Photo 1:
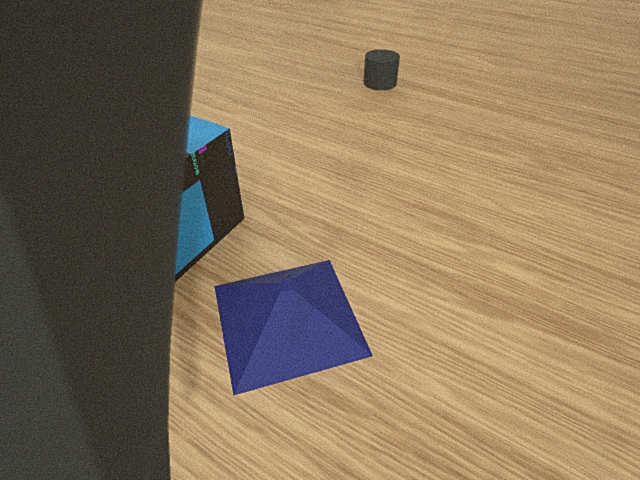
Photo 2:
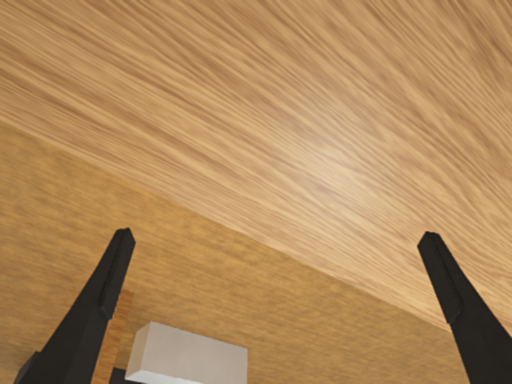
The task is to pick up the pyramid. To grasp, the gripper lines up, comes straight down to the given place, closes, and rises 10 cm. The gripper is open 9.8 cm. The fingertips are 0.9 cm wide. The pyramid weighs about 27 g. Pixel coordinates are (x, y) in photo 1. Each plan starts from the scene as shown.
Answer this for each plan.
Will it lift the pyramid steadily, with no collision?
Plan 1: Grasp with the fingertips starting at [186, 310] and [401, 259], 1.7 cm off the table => No
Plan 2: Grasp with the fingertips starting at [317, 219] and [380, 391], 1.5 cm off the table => No
